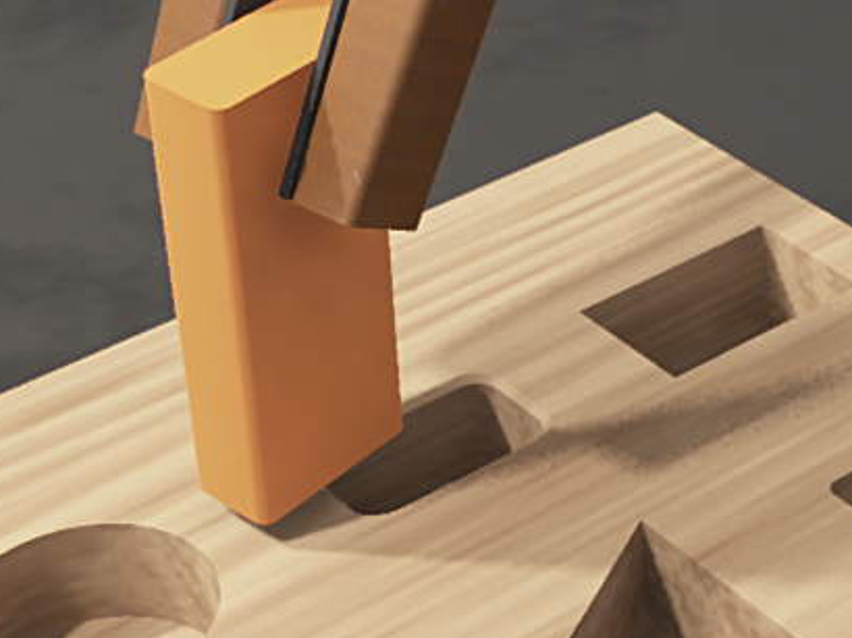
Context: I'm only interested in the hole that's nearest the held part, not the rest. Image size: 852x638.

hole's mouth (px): (427, 441)
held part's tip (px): (302, 455)
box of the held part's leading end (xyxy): [192, 386, 409, 528]
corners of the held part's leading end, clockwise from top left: (192, 485), (337, 386), (409, 425), (265, 528)
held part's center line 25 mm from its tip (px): (285, 289)
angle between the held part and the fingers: 31 deg
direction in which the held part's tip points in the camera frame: [-0.02, 0.81, 0.58]
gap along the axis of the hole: 4.1 mm
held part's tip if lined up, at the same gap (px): (424, 415)
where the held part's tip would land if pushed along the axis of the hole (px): (306, 481)

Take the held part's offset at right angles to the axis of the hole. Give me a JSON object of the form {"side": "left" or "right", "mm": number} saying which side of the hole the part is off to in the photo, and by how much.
{"side": "left", "mm": 15.3}

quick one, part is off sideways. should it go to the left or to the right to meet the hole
to the right

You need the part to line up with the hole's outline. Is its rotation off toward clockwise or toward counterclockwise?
It's off toward counterclockwise.

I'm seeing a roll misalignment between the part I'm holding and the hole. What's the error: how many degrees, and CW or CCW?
12° CCW

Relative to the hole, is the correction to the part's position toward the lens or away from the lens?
Away from the lens

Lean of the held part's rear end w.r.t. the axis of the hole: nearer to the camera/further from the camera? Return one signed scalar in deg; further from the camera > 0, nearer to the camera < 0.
-3

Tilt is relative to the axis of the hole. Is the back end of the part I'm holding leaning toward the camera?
Yes.

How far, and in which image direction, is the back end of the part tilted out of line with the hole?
2° to the right

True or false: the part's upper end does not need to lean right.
true
